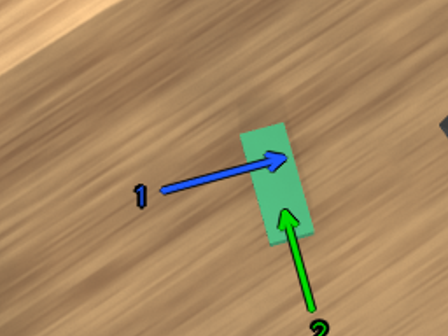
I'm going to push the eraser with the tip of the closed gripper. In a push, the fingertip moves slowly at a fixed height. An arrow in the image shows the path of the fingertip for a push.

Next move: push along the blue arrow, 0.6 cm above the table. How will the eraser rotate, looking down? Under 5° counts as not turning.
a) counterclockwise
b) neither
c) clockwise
c
